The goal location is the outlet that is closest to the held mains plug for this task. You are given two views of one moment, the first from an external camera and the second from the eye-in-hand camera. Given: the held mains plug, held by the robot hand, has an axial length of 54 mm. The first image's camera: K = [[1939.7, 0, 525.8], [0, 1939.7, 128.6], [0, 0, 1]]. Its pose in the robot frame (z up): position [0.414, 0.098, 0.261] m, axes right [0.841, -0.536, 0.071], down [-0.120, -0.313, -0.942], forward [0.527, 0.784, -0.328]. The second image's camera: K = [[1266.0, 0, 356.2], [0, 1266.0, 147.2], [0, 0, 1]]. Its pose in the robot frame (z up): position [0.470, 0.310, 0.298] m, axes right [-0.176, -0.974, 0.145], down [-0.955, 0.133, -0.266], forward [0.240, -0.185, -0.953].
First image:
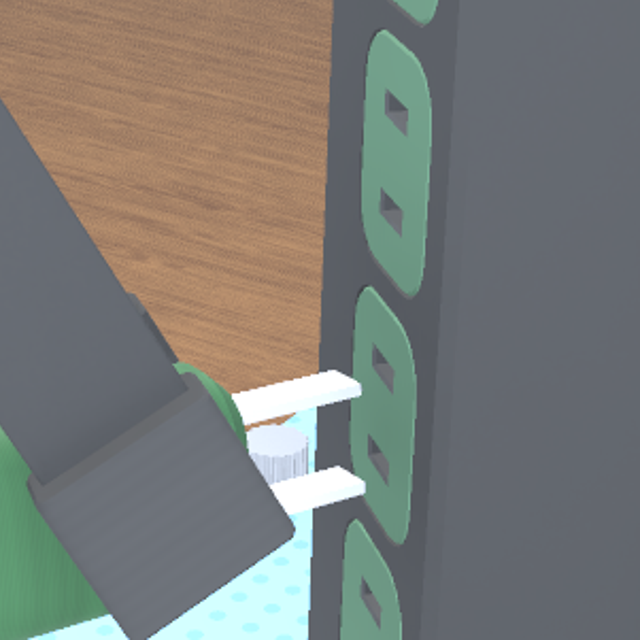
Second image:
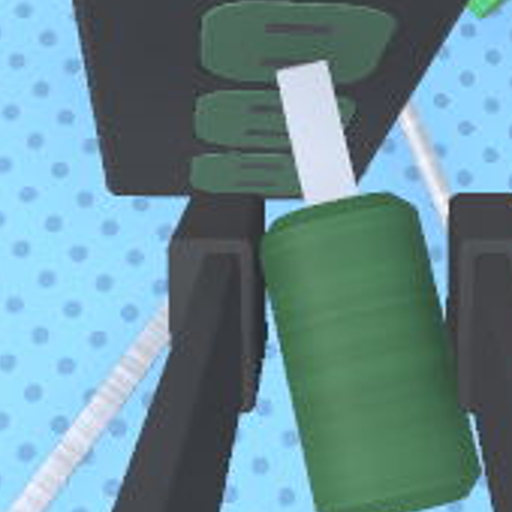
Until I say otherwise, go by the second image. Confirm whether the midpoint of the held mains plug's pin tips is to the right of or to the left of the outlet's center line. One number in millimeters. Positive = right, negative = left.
1.0

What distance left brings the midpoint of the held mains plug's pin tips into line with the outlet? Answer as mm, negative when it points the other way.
1.0

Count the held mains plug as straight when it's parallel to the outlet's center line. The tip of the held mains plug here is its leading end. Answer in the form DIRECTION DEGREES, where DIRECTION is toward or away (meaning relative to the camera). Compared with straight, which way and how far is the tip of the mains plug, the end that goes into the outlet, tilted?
toward 1.6

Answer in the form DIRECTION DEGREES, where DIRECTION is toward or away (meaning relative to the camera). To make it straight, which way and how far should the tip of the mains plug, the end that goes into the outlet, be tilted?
away 1.6

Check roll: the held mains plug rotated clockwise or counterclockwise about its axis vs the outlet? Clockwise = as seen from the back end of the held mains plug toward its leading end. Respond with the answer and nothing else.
counterclockwise

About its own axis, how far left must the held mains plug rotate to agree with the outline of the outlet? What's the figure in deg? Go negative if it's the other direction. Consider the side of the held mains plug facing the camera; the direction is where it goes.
-8.3

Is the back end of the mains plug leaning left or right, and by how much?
Right, 12.8°

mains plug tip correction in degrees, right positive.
12.8

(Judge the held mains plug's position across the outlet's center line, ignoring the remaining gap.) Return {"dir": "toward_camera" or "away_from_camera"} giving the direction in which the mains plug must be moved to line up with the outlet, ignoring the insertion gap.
{"dir": "toward_camera"}

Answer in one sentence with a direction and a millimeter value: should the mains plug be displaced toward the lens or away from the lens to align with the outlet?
It should be displaced 1.2 mm toward the lens.
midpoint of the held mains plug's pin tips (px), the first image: (352, 430)
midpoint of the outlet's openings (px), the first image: (380, 414)
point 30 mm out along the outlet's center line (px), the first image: (140, 444)
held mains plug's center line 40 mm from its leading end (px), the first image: (43, 512)
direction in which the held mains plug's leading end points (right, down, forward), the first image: [0.81, -0.14, 0.57]
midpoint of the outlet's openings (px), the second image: (294, 47)
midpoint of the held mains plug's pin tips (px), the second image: (302, 80)
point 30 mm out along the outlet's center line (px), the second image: (292, 280)
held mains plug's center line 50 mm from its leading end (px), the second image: (394, 474)
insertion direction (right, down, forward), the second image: [-0.01, -0.96, 0.27]
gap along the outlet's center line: 4.0 mm
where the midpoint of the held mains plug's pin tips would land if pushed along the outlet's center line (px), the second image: (302, 50)
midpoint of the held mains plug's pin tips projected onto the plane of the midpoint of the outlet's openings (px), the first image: (383, 426)

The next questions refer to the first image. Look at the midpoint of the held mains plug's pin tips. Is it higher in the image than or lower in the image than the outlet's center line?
lower
